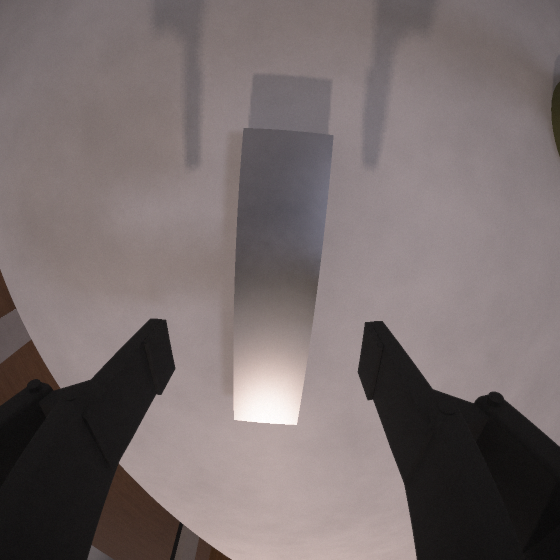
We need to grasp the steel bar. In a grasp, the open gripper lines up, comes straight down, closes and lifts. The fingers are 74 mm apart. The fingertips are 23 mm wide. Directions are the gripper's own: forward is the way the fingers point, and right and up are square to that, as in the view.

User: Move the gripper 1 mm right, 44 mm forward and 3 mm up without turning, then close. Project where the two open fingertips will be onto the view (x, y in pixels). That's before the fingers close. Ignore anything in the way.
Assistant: (201, 296) and (343, 297)

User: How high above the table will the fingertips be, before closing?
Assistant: 12 mm

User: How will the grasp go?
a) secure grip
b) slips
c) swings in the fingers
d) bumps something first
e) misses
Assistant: a
